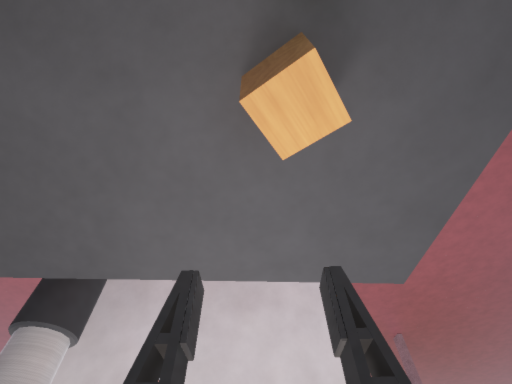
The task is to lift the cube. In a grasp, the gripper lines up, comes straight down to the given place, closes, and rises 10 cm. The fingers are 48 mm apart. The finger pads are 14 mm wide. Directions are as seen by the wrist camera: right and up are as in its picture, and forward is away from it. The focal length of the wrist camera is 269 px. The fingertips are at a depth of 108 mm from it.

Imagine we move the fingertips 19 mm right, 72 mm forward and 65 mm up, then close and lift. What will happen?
It slips out as the fingers close.

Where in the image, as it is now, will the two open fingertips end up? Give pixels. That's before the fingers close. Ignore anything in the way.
(251, 148) and (322, 145)

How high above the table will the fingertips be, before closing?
32 mm

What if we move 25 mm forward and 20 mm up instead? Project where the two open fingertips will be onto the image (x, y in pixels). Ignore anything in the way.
(212, 223) and (308, 220)

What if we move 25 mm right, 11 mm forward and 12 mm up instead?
(263, 246) and (371, 243)
